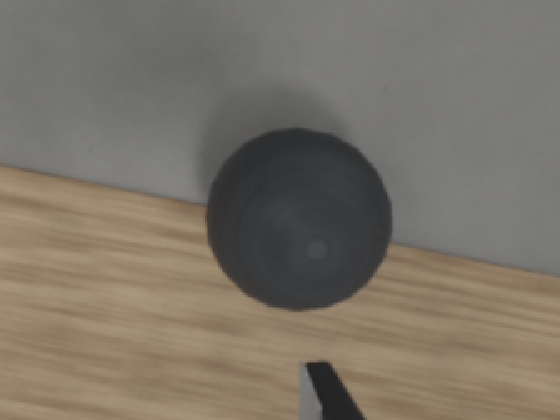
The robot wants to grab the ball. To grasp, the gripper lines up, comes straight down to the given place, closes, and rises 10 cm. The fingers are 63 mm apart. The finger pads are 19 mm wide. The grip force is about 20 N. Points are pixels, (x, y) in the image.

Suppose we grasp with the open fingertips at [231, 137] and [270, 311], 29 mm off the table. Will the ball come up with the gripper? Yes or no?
Yes
